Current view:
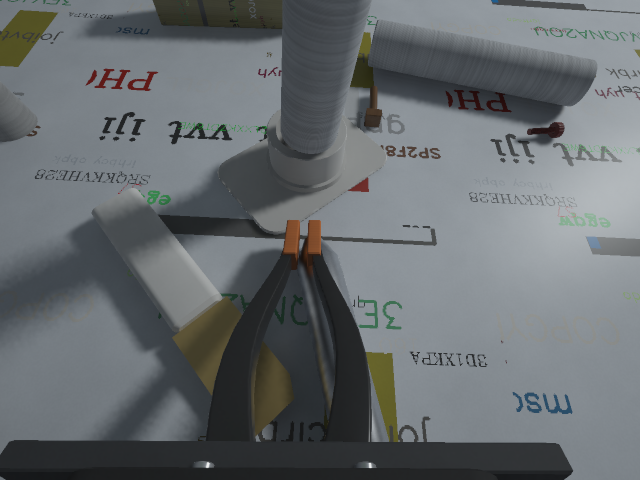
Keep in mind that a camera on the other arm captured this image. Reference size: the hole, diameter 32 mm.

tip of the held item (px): [309, 130]
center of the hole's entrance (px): [307, 129]
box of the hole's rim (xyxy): [275, 107, 337, 152]
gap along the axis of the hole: 4 mm
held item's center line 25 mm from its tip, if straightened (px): [310, 85]
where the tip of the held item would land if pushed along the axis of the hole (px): [309, 136]
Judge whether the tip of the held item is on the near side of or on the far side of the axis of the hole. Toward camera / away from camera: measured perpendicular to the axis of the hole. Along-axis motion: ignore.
near side
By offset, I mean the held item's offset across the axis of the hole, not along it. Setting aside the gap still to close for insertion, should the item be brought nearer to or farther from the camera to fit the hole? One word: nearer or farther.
farther
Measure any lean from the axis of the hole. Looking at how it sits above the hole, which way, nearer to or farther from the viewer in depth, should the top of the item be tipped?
Away from the viewer
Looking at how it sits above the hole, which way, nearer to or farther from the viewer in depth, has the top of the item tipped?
Toward the viewer
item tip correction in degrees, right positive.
5
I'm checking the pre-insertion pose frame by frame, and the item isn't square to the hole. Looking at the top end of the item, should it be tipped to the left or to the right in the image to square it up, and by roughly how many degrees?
To the left, about 5°
